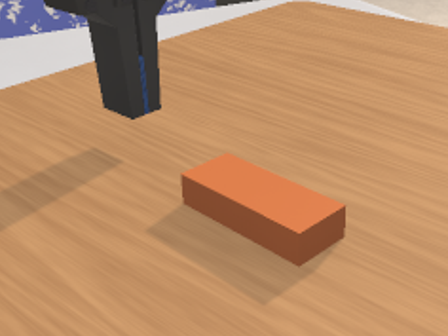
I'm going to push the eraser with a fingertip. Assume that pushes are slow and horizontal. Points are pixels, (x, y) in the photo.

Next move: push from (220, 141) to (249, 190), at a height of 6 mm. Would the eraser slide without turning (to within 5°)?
No
